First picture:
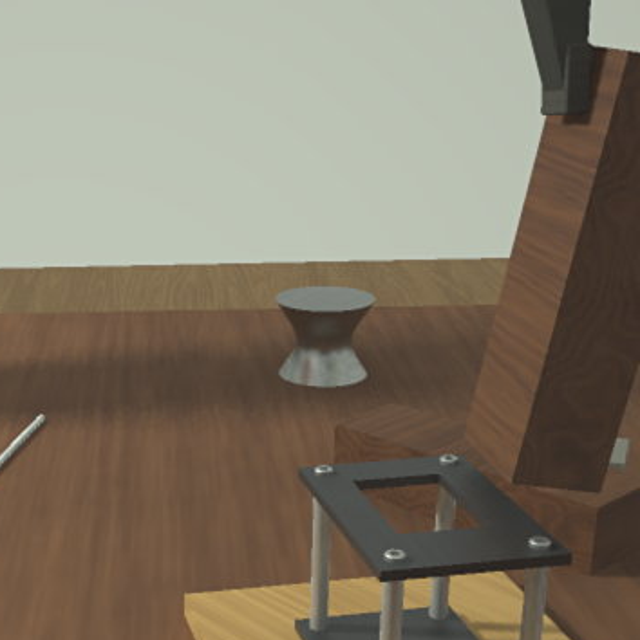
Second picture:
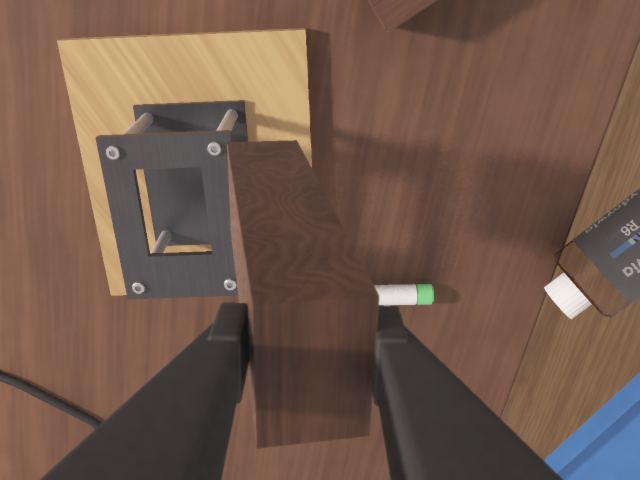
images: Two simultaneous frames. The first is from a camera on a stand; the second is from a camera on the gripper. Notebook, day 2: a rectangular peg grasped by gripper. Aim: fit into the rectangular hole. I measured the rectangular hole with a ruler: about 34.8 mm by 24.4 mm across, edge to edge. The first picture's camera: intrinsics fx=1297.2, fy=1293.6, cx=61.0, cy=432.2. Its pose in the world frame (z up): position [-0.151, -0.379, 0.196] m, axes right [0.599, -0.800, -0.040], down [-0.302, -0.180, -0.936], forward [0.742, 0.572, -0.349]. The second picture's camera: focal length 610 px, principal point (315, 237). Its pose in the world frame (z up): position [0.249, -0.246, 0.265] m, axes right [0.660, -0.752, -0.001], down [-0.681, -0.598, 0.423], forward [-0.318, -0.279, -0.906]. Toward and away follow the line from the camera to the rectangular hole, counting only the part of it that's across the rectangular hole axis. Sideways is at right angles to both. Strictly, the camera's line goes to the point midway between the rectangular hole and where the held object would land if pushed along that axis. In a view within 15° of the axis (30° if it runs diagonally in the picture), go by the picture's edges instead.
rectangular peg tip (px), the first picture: (529, 464)
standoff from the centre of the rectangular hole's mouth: 3.9 mm

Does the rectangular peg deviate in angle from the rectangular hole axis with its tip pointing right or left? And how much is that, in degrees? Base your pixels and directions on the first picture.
9 deg left
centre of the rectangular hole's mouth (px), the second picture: (173, 213)
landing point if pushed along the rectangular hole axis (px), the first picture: (527, 477)
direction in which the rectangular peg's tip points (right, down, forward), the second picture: [-0.17, -0.42, 0.89]
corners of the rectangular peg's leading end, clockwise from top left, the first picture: (463, 437), (545, 446), (600, 493), (510, 483)
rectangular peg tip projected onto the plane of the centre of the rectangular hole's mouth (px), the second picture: (263, 184)
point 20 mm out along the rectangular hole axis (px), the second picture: (161, 236)

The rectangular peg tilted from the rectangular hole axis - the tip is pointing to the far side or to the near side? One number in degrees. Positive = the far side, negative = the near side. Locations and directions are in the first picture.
-4

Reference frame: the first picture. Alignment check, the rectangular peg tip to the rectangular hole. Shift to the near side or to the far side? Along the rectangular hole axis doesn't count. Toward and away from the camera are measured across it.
near side
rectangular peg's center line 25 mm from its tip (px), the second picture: (270, 215)
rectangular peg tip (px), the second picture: (263, 188)
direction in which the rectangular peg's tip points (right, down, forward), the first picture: [-0.13, 0.93, 0.33]
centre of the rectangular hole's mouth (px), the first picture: (419, 502)

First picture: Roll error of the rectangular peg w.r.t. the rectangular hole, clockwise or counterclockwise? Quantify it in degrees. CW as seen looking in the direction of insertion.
3 deg clockwise
